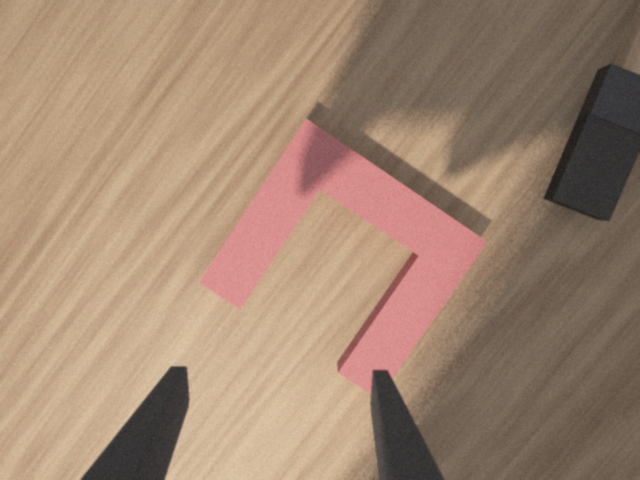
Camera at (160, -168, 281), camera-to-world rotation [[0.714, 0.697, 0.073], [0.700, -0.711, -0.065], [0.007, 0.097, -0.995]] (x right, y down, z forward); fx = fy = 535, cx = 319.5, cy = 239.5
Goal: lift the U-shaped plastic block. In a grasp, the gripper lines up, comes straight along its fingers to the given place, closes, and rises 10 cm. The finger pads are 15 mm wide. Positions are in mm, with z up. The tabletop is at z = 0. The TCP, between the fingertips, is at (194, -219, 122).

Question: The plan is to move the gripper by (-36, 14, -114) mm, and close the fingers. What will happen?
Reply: It's held firmly, and lifts cleanly.

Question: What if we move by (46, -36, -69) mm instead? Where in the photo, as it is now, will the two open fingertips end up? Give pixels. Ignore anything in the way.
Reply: (245, 453) and (371, 455)

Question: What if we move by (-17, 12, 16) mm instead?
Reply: (158, 330) and (362, 334)
